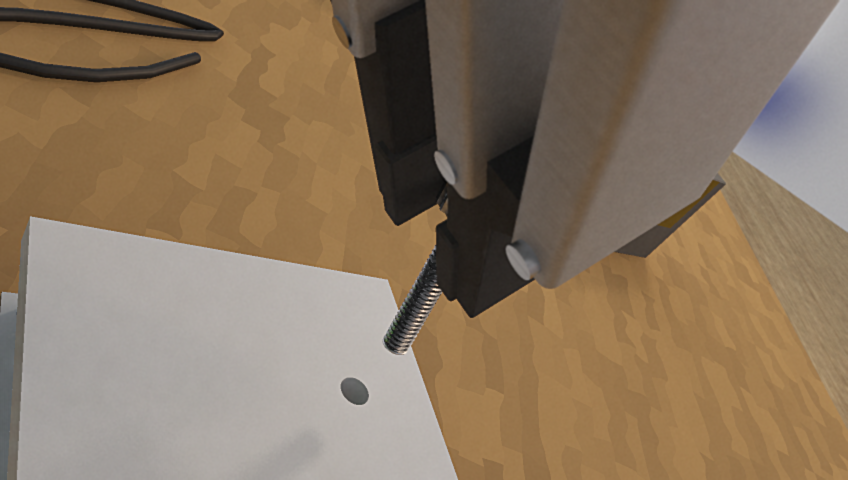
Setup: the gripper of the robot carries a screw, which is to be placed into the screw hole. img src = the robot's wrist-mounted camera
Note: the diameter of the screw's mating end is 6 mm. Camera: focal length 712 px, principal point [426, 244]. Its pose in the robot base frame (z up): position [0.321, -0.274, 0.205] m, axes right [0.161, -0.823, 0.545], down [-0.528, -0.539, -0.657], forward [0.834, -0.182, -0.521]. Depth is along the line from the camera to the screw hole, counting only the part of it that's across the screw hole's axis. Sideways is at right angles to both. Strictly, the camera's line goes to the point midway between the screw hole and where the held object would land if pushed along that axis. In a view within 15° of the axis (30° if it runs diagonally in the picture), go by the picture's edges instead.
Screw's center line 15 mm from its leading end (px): [425, 291]
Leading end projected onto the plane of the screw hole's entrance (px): [353, 391]
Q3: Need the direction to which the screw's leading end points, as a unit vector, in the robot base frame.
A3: [-0.11, -0.15, -0.98]
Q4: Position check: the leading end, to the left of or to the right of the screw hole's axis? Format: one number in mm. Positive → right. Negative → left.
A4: -0.1
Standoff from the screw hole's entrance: 17.3 mm
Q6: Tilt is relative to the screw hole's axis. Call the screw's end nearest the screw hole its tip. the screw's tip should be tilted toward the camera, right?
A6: no
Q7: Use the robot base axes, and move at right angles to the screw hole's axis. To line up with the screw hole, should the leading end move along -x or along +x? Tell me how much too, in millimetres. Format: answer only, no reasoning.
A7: +x, 0.3 mm
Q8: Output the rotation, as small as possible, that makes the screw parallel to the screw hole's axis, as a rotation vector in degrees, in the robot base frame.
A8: [8, -6, 0]
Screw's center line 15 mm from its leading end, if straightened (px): [434, 301]
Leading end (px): [394, 345]
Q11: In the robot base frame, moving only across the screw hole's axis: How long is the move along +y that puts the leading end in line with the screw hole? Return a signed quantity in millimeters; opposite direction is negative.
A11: -0.2
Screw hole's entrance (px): [354, 391]
